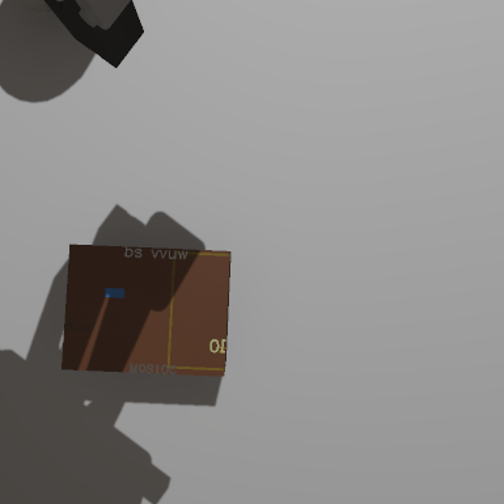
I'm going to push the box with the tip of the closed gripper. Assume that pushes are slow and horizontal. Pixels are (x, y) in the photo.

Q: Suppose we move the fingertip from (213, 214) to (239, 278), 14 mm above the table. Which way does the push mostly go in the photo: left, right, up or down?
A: down

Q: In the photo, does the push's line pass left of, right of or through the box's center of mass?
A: Right of it

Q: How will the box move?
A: It slides, and turns clockwise by about 25° (seen from above).
